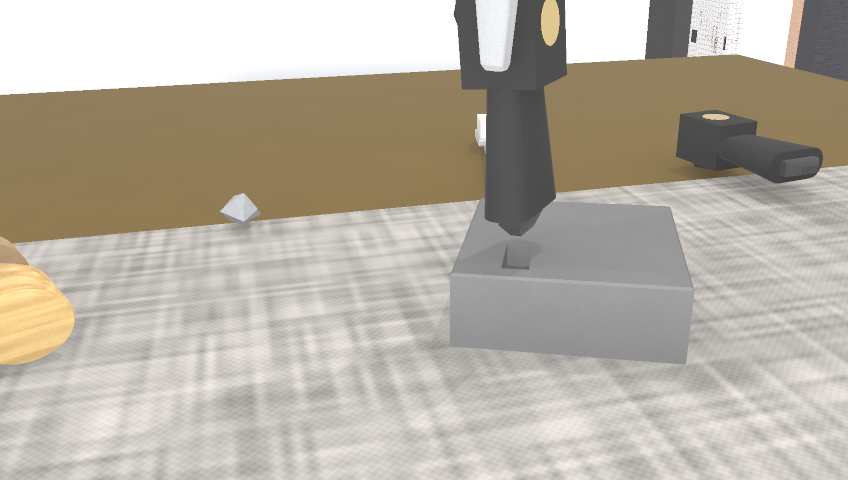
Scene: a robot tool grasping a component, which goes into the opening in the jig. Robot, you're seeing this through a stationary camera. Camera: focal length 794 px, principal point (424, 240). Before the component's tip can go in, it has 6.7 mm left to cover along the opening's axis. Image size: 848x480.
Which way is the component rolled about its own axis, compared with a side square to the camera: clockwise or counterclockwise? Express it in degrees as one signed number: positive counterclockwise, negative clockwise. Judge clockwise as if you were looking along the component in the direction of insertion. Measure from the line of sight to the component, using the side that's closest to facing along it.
-25
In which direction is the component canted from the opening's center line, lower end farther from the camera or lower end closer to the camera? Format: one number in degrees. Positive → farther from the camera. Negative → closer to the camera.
-1
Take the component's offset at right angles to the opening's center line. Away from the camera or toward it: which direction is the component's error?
Away from the camera.
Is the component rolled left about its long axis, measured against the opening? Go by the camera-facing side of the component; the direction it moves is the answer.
Yes
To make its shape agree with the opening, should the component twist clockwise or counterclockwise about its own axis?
Counterclockwise
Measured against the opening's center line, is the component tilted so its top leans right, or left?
Left
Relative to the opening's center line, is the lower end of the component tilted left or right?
Right
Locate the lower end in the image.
(522, 230)
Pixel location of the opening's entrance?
(517, 255)
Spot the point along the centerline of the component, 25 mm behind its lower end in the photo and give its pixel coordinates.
(518, 149)
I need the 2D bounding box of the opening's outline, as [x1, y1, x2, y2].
[501, 242, 533, 269]
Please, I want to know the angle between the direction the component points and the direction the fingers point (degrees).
6
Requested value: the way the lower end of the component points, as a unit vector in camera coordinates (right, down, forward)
[0.09, 0.93, 0.35]
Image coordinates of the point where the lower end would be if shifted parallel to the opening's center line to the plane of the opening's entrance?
(521, 250)
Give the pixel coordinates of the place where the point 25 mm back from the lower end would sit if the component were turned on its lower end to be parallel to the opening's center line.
(524, 149)
